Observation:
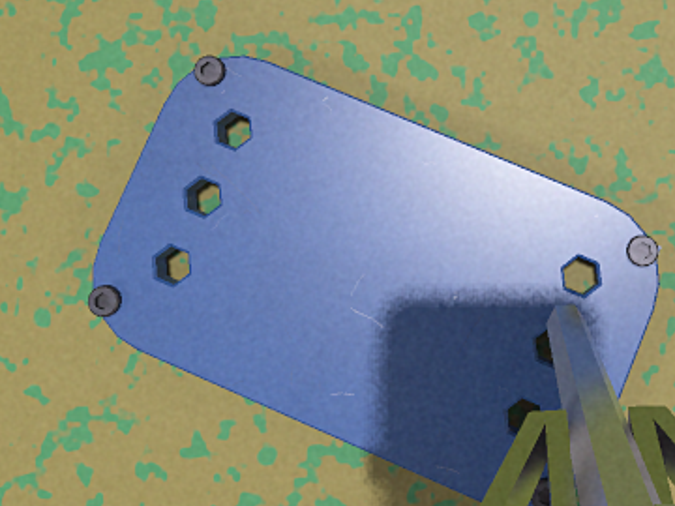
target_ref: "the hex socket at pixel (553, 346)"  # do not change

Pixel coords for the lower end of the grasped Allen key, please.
x=565, y=321
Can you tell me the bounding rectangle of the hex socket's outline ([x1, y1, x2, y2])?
[535, 327, 570, 365]
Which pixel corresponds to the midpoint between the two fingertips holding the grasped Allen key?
x=597, y=427
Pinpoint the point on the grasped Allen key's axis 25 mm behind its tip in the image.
x=576, y=357
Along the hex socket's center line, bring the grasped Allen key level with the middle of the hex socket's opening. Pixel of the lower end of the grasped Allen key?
x=563, y=316
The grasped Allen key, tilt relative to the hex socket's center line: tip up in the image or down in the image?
Up
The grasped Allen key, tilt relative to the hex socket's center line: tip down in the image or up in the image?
Up
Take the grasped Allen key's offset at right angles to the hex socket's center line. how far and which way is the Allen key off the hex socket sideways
1.8 mm right
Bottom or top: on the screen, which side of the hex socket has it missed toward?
top
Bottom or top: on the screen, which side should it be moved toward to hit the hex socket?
bottom
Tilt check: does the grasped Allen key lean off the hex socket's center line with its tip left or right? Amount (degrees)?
0.7° left
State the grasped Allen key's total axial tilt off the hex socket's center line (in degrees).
4.7
